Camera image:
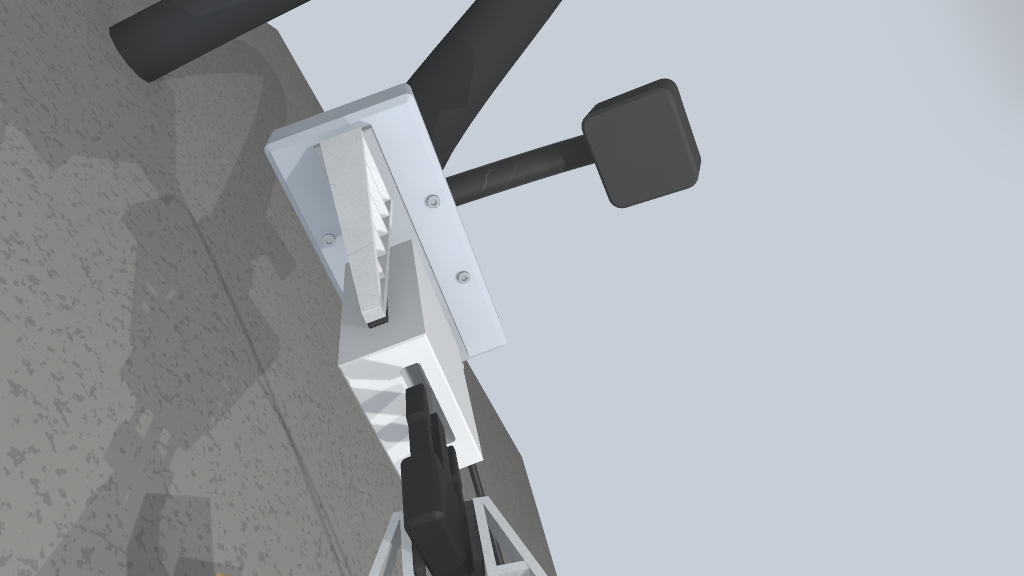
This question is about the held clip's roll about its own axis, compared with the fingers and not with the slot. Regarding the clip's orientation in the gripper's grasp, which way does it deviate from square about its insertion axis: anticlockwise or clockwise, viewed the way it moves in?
Anticlockwise
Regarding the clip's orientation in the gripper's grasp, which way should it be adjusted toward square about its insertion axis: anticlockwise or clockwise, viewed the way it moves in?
Clockwise
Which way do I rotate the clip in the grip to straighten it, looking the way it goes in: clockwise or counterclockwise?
clockwise
